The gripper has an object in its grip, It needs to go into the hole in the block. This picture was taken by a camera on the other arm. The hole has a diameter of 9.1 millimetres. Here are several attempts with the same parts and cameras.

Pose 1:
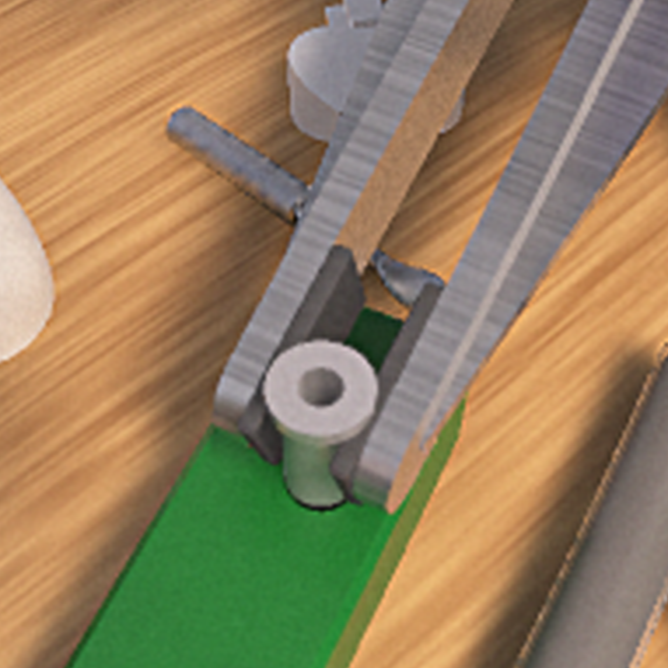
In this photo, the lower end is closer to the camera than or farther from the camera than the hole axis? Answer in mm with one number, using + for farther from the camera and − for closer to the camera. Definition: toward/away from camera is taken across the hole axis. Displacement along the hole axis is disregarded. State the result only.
0.0
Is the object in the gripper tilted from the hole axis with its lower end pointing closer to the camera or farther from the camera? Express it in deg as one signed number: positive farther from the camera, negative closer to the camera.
0
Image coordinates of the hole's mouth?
(321, 478)
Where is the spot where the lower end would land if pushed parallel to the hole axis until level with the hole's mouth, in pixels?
(320, 478)
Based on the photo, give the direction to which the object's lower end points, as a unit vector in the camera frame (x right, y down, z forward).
[-0.01, 0.53, 0.85]

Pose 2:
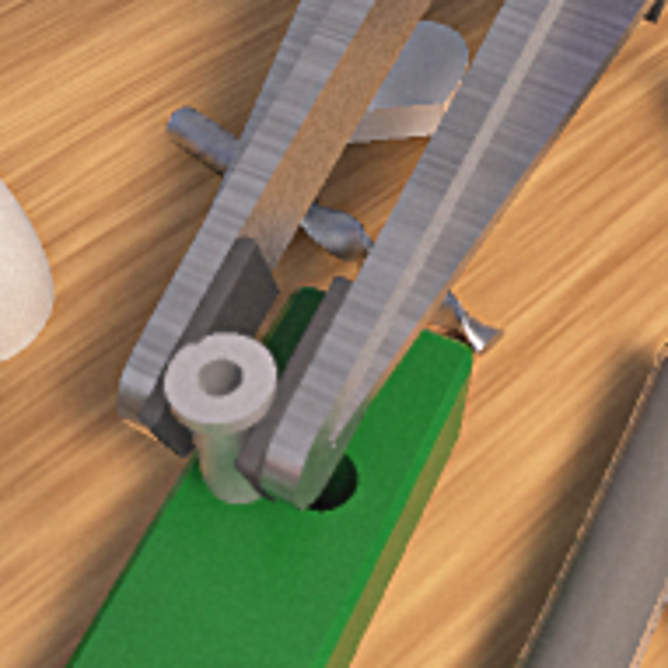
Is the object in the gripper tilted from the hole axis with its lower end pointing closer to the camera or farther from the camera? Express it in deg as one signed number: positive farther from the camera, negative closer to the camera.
-3
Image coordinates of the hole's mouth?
(321, 478)
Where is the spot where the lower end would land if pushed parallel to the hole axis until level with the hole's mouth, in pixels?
(241, 480)
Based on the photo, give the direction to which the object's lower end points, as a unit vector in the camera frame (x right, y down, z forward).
[0.05, 0.57, 0.82]

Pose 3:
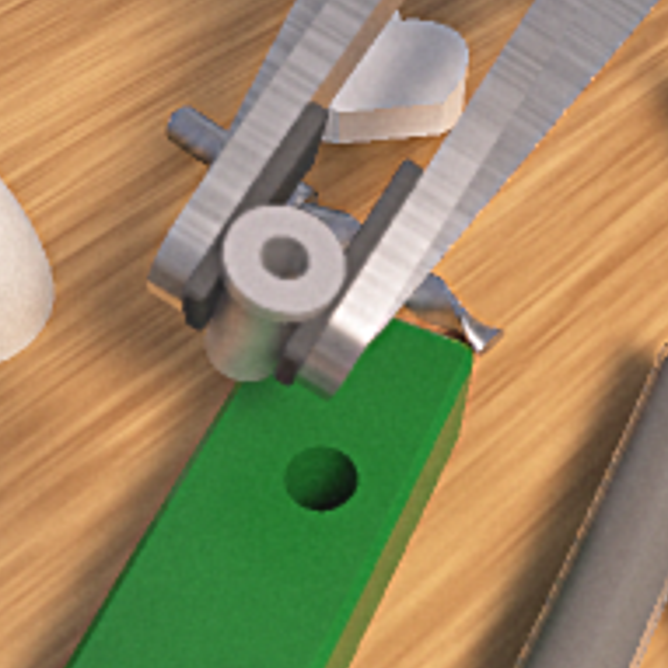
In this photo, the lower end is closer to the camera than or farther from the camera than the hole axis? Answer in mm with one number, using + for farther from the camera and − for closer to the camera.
6.7
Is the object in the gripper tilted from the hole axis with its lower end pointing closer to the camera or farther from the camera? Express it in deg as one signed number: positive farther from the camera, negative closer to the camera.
9
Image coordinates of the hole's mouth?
(321, 478)
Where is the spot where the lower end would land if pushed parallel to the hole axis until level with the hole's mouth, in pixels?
(253, 435)
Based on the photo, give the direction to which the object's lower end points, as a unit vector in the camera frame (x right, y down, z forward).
[-0.27, 0.39, 0.88]

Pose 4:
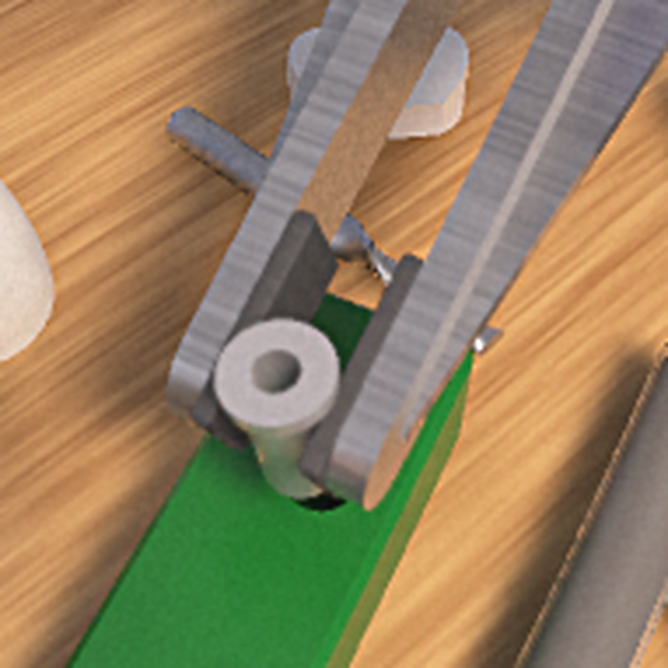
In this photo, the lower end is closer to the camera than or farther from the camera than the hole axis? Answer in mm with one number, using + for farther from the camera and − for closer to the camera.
-4.4
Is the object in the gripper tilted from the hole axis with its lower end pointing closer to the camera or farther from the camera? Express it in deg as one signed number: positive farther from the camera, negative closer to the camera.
2
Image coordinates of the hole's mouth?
(321, 478)
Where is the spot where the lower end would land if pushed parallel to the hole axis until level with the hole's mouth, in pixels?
(304, 511)
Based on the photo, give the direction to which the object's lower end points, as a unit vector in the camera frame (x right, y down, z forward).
[0.11, 0.49, 0.86]

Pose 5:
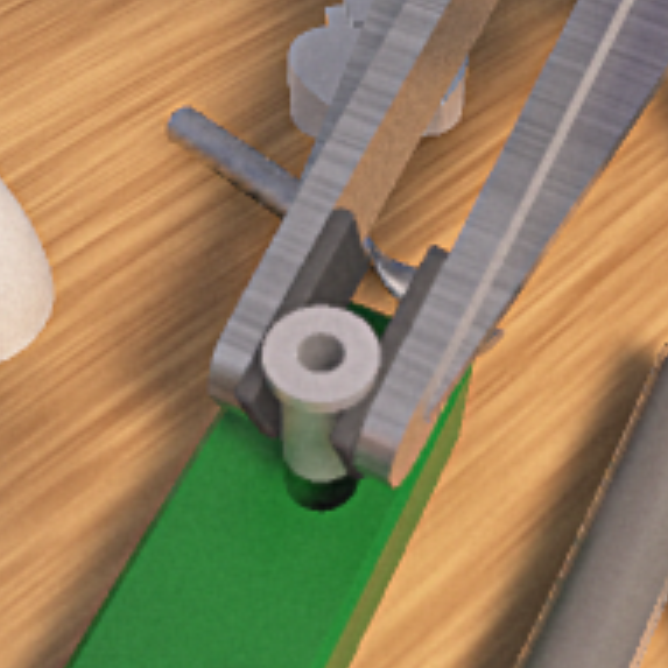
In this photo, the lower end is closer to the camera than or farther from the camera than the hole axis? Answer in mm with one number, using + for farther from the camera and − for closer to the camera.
0.0
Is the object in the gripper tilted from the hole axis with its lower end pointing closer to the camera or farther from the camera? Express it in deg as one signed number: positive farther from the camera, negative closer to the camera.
0
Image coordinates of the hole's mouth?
(321, 478)
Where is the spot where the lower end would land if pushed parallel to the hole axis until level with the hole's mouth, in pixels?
(321, 478)
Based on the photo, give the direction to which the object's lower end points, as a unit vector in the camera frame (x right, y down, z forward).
[-0.01, 0.53, 0.85]

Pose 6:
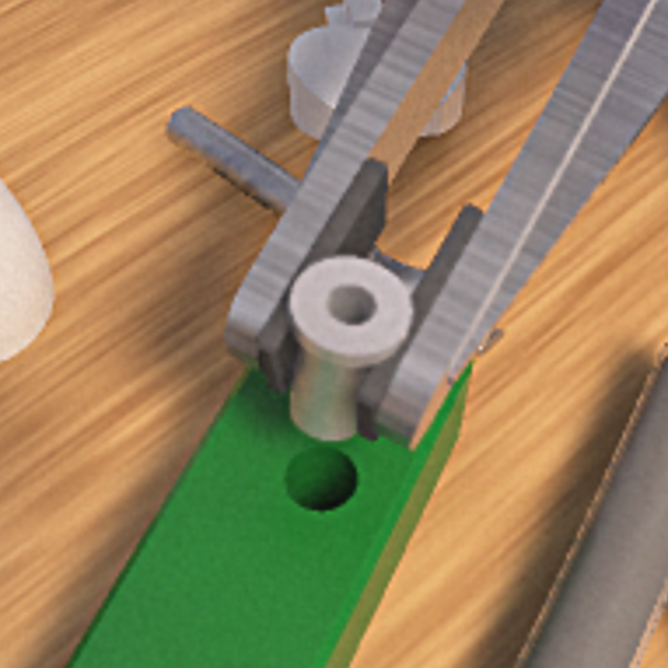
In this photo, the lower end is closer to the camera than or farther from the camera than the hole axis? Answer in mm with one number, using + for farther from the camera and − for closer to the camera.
1.4
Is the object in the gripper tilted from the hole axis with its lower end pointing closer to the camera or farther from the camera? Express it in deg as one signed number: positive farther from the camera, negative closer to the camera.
1
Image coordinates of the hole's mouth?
(321, 478)
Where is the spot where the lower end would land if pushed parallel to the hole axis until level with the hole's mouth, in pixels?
(328, 468)
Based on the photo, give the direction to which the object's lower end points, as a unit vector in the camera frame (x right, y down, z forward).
[-0.12, 0.52, 0.85]

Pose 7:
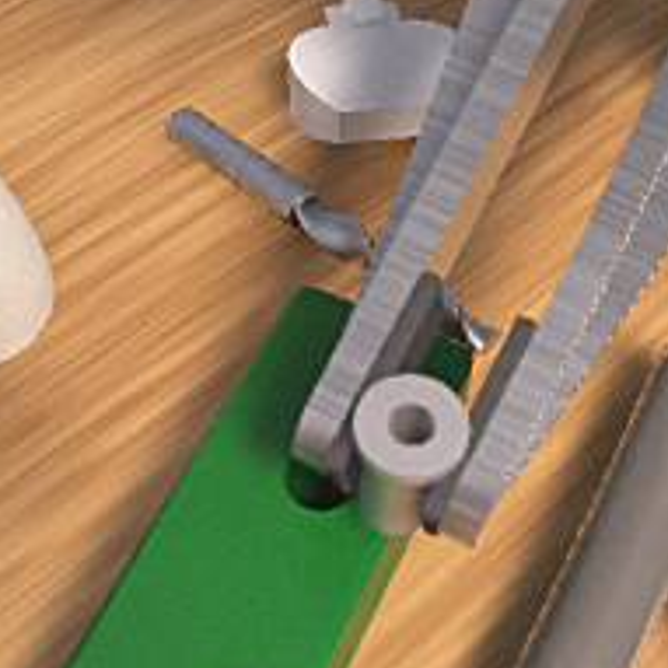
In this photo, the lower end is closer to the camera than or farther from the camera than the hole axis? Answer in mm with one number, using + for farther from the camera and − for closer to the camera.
-3.9
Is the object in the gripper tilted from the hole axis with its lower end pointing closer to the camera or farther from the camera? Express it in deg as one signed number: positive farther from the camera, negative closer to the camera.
3
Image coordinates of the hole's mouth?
(321, 478)
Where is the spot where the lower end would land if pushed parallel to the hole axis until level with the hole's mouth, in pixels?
(393, 511)
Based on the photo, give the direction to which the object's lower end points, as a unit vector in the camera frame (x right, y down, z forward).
[-0.04, 0.48, 0.88]
